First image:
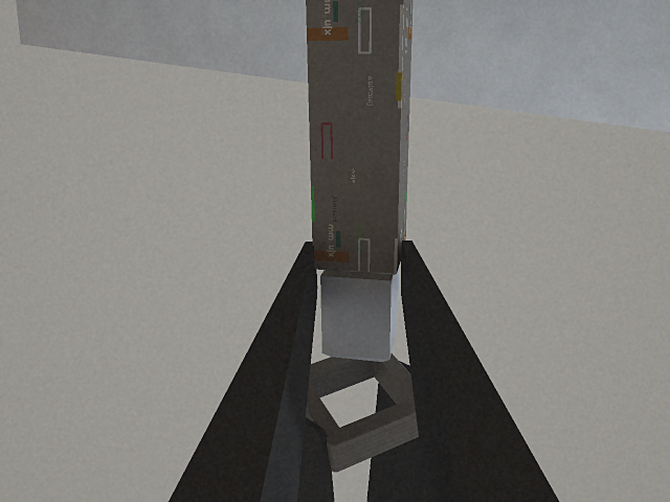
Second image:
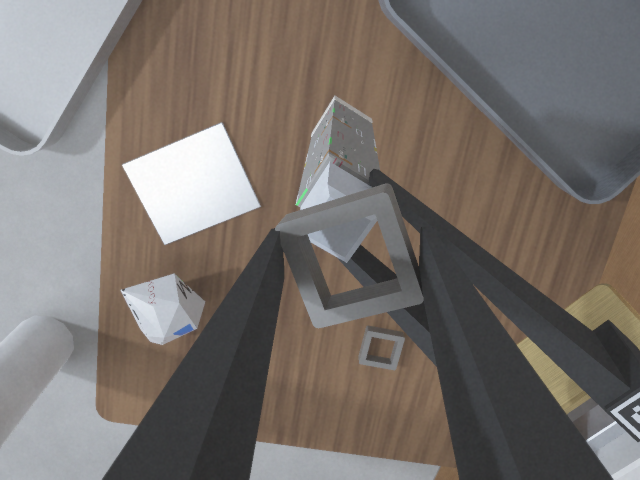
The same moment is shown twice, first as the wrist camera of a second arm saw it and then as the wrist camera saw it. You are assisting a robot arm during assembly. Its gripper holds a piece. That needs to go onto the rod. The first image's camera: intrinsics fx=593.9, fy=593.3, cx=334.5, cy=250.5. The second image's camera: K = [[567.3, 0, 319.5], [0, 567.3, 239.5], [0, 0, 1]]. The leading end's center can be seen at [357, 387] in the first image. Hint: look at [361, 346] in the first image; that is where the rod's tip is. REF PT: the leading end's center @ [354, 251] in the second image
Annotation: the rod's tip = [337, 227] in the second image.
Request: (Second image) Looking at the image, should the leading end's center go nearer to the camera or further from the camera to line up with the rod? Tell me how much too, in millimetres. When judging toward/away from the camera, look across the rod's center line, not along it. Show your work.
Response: The second image: leading end at [354, 251], rod at [337, 227]
The first image: leading end at [357, 387], rod at [361, 346]
Let g be the gap along the axis, d the offset away from the second image's camera, and s the offset to the right in the second image
s ≈ 4.7 mm
In the second image it looks 6.1 mm out along the axis: 0.39 g + 0.92 d - 0.03 s = 6.1
In the first image it looks 10.6 mm out along the axis: 0.87 g + 0.32 d + 0.36 s = 10.6
Solving: g = 9.2 mm, d = 2.9 mm
Answer: 2.9 mm nearer
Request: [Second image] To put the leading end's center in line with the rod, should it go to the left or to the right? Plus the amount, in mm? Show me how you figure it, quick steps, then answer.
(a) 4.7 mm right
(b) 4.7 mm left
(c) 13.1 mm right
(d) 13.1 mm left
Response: Leading end at [354, 251], rod at [337, 227]
Gap along the axis ≈ 9.2 mm
Pushed straight on, it lands at [353, 237]
Its miss has a component of 16.6 px to the right
Scale that way ≈ 3.56 px/mm
Offset = 16.6 / 3.56 = 4.7 mm
Answer: b
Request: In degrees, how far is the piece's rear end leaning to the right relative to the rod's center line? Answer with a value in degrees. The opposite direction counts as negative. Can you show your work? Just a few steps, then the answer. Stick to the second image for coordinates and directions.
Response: Leading end at [354, 251]
10 mm back along its center line: [348, 265]
If it were straight, that would be at [354, 268]
The difference has a component of 6.1 px to the left
At about 3.98 px/mm, that's 6.1 / 3.98 = 1.5 mm
Its rear end leans asin(1.5 / 10) = 9° that way, so its leading end points to the right
Answer: -9
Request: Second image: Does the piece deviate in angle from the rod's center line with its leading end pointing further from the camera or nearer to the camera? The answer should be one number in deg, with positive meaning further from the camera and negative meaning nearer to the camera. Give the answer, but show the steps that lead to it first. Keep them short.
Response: Leading end at [354, 251]
10 mm back along its center line: [348, 265]
If it were straight, that would be at [354, 268]
The difference has a component of 2.9 px nearer to the camera
At about 3.54 px/mm, that's 2.9 / 3.54 = 0.8 mm
Its rear end leans asin(0.8 / 10) = 5° that way, so its leading end points further from the camera
Answer: 5
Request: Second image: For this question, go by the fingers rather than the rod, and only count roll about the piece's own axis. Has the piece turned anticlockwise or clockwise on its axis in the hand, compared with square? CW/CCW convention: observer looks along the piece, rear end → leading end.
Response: Anticlockwise
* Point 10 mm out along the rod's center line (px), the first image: [361, 378]
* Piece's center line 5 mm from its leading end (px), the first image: [358, 400]
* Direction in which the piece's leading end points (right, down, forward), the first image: [-0.06, -0.87, -0.49]
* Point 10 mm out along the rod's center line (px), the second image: [336, 242]
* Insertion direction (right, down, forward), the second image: [0.04, -0.41, 0.91]
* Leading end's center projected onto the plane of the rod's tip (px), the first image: [357, 357]
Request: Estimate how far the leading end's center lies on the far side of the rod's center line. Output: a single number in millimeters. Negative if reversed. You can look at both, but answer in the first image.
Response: -5.4
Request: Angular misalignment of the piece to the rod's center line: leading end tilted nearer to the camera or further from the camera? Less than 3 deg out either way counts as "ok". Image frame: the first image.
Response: Nearer
